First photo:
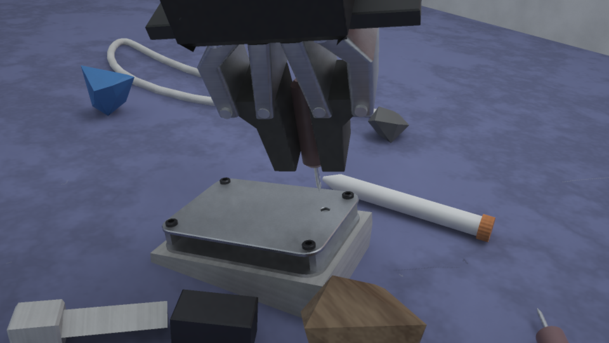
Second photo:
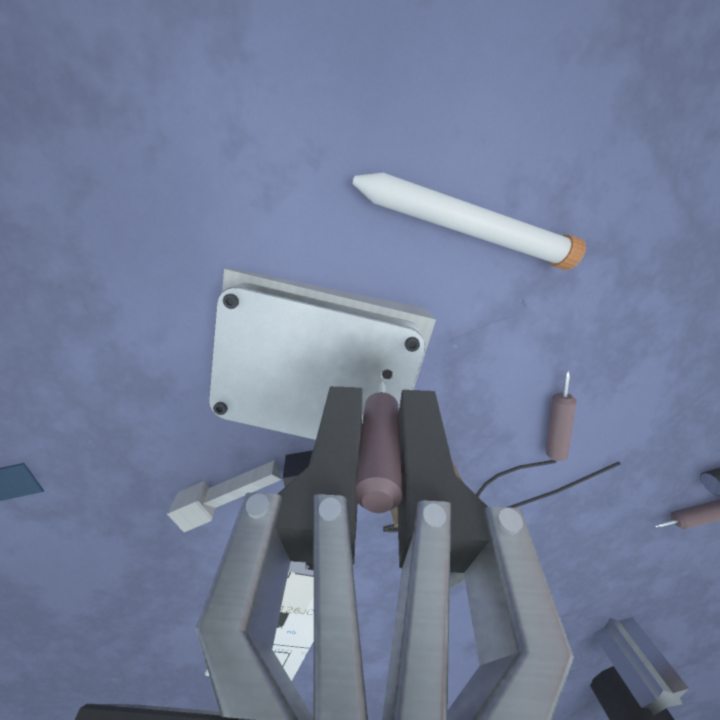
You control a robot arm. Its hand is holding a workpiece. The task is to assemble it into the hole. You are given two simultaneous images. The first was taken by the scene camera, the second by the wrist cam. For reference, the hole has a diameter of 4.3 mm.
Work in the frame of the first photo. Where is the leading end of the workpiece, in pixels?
(319, 191)
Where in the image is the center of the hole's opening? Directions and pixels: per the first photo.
(325, 209)
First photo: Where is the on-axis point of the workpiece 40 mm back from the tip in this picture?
(307, 109)
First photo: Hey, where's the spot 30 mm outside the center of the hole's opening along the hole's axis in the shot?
(319, 147)
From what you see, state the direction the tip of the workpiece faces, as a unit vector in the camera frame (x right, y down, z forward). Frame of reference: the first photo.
[0.14, 0.87, 0.48]
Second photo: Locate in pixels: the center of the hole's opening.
(387, 374)
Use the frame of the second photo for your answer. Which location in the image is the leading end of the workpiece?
(382, 381)
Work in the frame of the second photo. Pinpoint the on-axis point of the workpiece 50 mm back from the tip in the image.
(378, 490)
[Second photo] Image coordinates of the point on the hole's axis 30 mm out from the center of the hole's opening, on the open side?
(390, 414)
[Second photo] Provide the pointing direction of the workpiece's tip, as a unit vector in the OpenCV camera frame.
[0.09, -0.44, 0.90]
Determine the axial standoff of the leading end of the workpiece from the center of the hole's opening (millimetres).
8.3 mm
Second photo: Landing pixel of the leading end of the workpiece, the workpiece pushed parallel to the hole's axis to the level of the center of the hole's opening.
(382, 372)
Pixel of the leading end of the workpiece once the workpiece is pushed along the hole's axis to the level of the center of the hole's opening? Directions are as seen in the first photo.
(321, 208)
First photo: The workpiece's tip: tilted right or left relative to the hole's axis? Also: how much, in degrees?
Right, 3°
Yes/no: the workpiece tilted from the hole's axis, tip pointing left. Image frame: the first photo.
No
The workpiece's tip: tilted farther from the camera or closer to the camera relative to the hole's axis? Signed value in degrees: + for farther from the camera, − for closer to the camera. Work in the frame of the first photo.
5
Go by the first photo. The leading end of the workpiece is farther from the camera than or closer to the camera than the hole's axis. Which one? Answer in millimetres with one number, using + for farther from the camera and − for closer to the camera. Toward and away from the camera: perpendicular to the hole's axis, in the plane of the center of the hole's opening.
1.4
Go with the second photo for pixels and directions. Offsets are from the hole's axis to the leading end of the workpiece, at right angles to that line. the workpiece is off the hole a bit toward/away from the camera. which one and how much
toward, 1.2 mm
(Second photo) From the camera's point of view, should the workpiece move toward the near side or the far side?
Toward the far side.
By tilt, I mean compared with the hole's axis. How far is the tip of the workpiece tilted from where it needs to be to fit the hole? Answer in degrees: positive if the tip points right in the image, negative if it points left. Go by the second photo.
+2°
